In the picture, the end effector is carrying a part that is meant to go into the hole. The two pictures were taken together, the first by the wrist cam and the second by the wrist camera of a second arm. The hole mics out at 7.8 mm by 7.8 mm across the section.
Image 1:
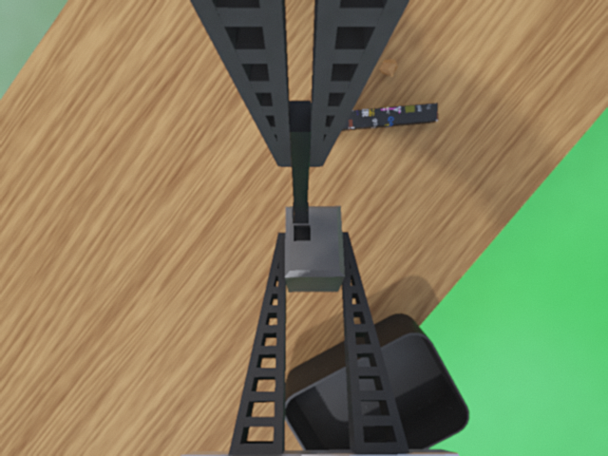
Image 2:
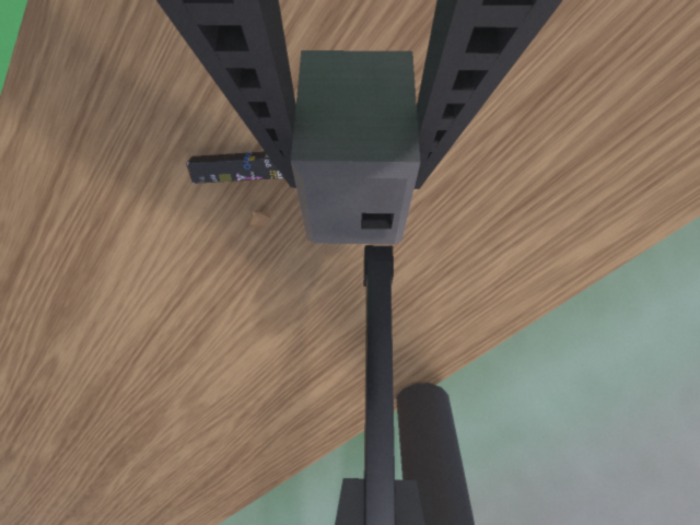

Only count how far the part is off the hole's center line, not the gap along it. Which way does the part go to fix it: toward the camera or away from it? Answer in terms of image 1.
Toward the camera, 5.8 mm.
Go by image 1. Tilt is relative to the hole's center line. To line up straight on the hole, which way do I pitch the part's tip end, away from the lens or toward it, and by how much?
Toward the lens, 2.6°
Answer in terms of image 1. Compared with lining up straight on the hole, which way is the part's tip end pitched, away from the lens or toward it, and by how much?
Away from the lens, 2.6°
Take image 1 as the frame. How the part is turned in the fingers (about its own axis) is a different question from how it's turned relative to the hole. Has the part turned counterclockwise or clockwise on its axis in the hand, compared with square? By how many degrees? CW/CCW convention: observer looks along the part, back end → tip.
0.0 degrees
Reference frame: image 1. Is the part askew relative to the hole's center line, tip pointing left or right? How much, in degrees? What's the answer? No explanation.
left, 0.6 degrees
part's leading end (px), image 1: (300, 216)
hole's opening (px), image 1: (301, 232)
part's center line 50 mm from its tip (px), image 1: (300, 159)
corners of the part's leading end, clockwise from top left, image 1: (292, 209), (308, 209), (308, 223), (292, 223)
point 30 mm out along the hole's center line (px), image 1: (301, 204)
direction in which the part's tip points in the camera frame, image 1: [-0.01, 0.33, 0.94]
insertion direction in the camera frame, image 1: [0.00, 0.37, 0.93]
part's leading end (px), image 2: (378, 251)
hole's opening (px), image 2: (377, 221)
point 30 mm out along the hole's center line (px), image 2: (378, 342)
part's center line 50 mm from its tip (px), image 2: (378, 473)
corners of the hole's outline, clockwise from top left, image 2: (361, 212), (394, 213), (391, 229), (360, 229)
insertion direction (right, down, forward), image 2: [0.02, -0.91, 0.42]
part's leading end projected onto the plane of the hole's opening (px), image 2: (377, 232)
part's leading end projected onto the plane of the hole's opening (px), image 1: (300, 221)
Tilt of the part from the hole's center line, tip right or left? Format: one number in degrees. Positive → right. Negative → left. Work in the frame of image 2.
0.5
